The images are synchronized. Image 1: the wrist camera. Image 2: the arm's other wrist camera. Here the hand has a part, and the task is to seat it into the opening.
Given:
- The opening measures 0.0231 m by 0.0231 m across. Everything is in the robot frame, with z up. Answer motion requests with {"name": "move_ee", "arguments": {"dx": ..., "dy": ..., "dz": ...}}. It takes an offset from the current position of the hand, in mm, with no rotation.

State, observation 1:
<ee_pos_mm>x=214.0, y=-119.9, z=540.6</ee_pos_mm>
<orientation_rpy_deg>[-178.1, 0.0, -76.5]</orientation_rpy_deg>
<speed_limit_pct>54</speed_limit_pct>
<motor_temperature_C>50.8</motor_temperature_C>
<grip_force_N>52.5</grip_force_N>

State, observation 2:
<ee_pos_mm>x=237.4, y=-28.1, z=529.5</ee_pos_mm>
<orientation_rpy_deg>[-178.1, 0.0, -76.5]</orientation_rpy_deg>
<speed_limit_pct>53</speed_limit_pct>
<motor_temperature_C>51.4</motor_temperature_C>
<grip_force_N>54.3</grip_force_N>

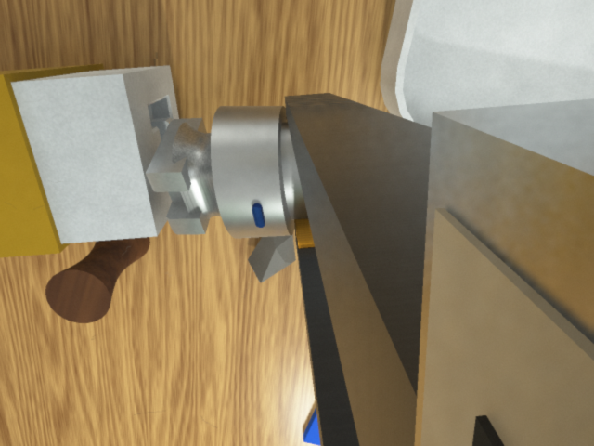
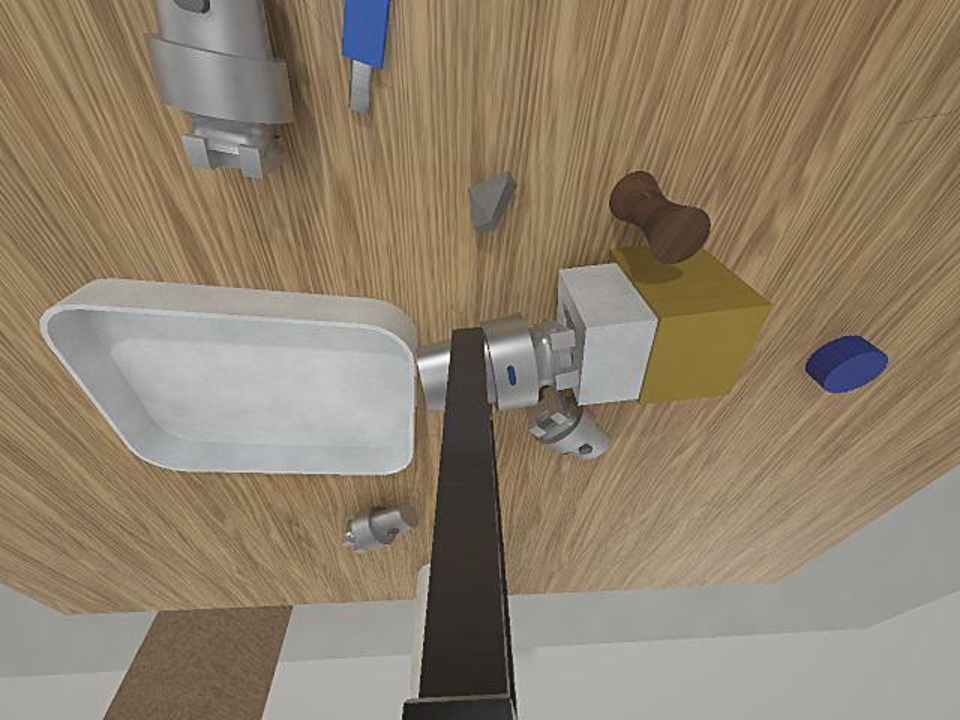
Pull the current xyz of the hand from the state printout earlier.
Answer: x=237.4, y=-28.1, z=529.5

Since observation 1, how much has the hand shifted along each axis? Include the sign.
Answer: x=23.4, y=91.8, z=-11.1

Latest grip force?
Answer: 54.3 N
